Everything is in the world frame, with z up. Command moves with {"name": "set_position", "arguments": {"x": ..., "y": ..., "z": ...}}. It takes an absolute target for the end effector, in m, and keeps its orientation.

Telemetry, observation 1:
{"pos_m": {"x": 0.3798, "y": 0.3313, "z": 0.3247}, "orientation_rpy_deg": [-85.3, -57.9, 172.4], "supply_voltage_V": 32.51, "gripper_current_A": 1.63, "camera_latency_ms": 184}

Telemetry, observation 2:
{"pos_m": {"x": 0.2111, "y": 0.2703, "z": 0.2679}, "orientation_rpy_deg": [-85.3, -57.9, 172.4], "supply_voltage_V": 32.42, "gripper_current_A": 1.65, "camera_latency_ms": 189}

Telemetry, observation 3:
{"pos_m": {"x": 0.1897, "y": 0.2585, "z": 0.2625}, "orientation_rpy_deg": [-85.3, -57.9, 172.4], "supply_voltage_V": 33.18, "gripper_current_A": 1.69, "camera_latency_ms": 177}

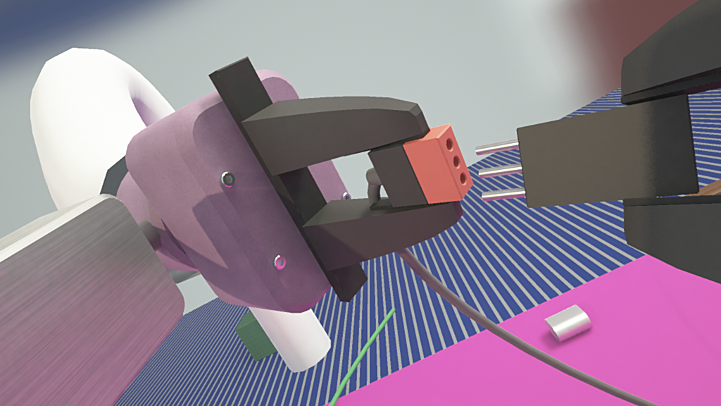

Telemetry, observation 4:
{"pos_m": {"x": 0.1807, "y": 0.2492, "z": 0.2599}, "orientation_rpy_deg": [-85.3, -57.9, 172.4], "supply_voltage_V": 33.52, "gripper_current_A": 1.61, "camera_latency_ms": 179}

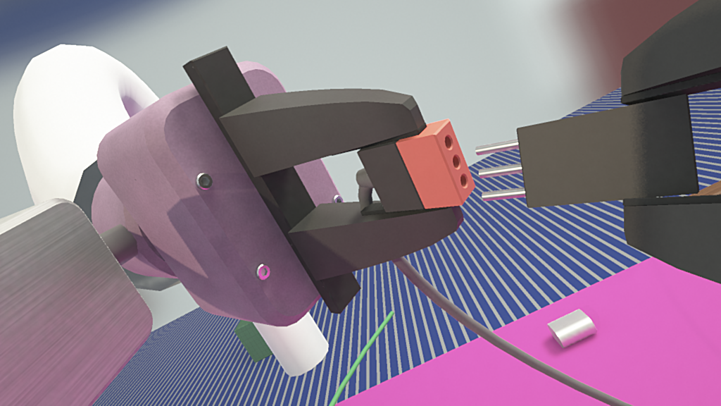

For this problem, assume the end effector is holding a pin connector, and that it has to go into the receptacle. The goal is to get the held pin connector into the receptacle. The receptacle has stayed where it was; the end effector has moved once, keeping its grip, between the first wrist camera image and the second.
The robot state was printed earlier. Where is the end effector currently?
{"x": 0.1807, "y": 0.2492, "z": 0.2599}
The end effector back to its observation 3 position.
{"name": "set_position", "arguments": {"x": 0.1897, "y": 0.2585, "z": 0.2625}}
